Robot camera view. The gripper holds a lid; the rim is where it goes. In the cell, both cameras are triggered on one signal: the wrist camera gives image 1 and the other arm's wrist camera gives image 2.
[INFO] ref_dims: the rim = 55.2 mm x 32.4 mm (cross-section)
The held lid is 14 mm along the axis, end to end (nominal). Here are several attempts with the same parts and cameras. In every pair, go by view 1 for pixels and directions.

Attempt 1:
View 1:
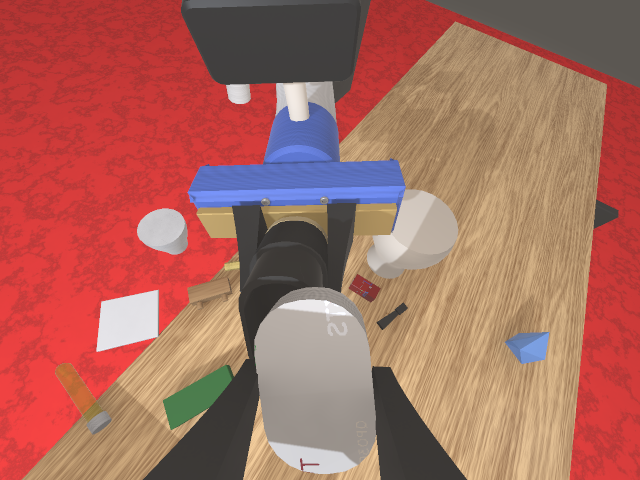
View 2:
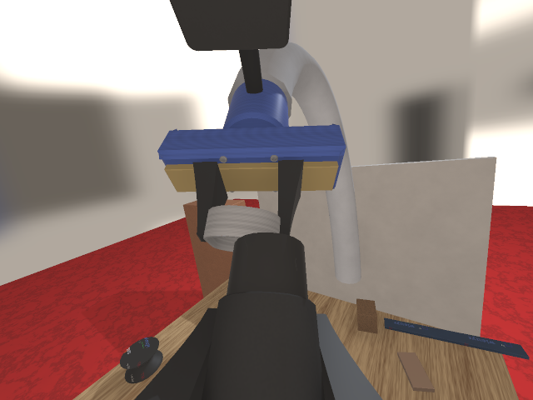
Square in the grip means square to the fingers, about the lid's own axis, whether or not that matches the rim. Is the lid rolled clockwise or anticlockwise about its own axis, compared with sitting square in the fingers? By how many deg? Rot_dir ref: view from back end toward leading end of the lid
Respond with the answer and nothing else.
9° anticlockwise
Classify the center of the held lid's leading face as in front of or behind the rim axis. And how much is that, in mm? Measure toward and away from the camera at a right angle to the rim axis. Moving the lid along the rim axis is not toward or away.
3.5 mm behind
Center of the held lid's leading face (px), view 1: (318, 364)
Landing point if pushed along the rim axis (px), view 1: (319, 344)
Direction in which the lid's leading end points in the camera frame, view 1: [0.09, -0.09, 0.99]
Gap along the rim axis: 9.9 mm

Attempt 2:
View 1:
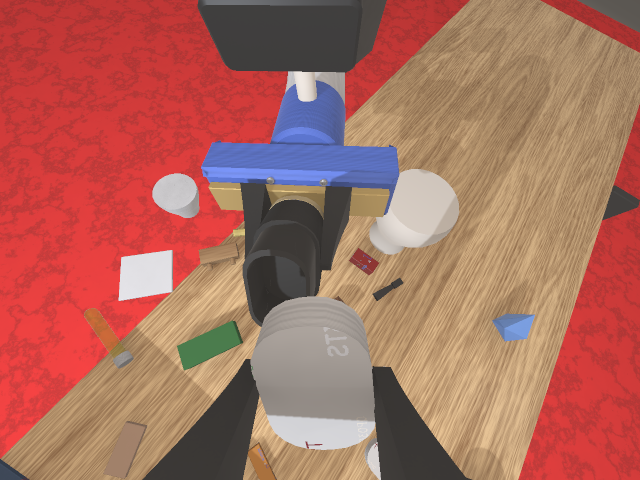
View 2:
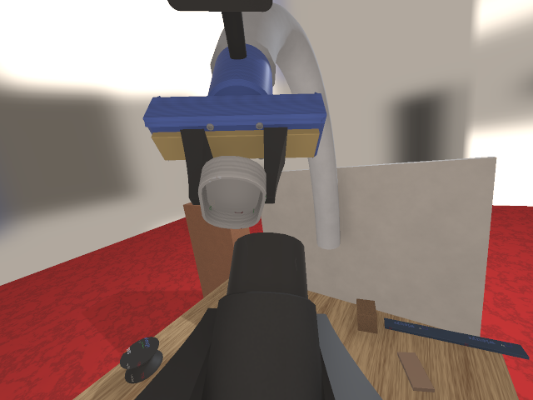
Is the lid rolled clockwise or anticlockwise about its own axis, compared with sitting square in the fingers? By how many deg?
10° anticlockwise
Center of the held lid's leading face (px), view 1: (318, 361)
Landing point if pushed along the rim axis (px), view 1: (324, 299)
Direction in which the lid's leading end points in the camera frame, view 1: [0.04, -0.41, 0.91]
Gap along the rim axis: 32.5 mm

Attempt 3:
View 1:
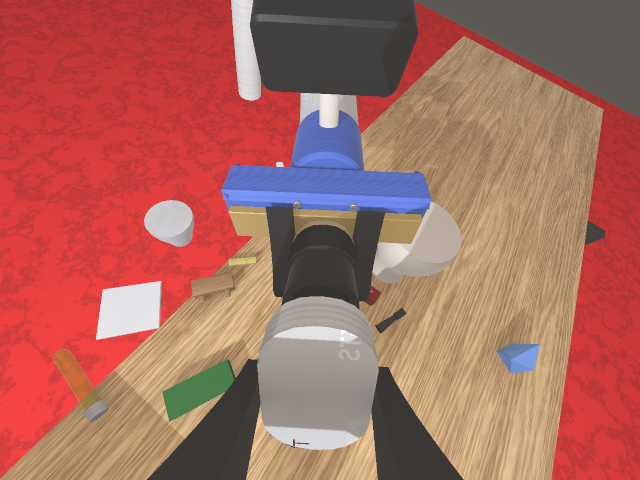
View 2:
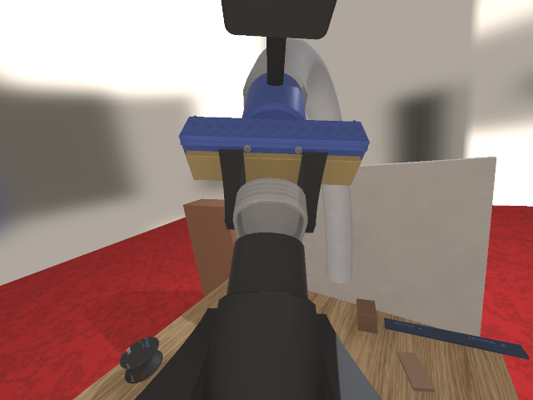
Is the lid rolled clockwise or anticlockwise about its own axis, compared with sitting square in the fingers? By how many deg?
0°
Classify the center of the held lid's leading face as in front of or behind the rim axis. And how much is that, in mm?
0.0 mm
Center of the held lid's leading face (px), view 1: (317, 361)
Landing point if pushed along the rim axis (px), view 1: (319, 332)
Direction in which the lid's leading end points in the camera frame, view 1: [0.04, -0.41, 0.91]
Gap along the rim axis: 14.7 mm

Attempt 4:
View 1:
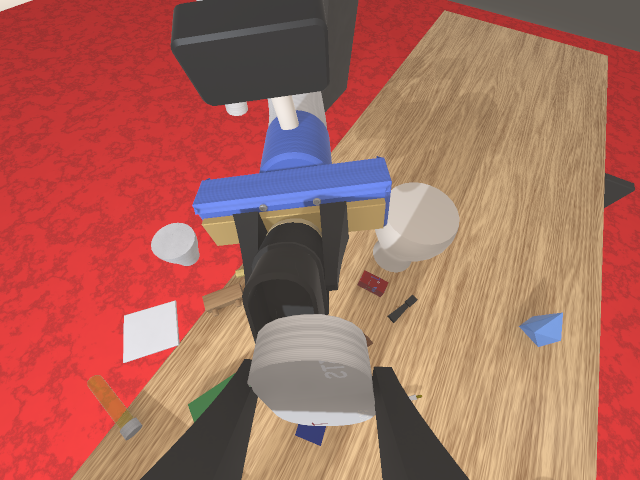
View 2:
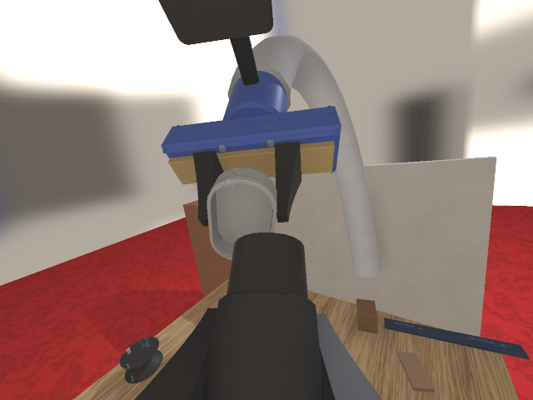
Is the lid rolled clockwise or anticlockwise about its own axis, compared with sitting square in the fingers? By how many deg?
13° anticlockwise
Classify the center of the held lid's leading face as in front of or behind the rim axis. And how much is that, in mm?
3.9 mm in front
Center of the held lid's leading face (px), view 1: (318, 358)
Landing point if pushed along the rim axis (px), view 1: (320, 322)
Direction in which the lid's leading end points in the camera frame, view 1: [0.02, -0.65, 0.76]
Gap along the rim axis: 19.5 mm

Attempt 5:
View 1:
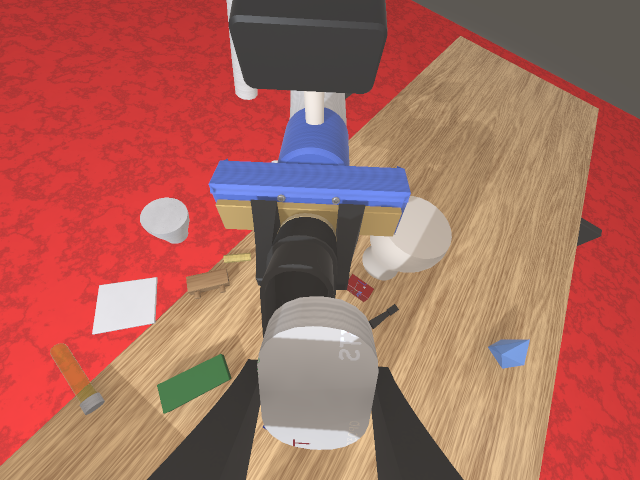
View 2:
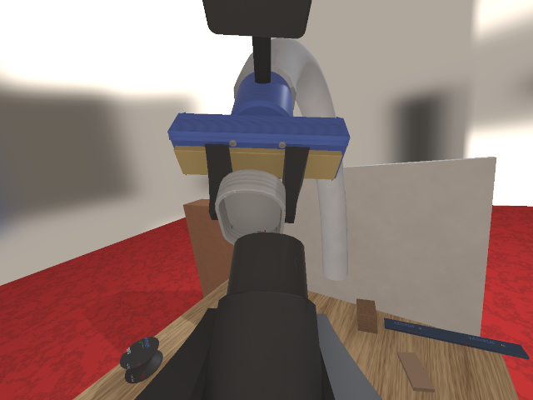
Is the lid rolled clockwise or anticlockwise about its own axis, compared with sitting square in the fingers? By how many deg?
0°
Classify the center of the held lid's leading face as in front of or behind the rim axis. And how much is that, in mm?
0.9 mm behind
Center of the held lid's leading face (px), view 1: (318, 361)
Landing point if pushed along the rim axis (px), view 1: (319, 320)
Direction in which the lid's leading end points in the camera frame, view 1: [0.04, -0.41, 0.91]
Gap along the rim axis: 21.8 mm
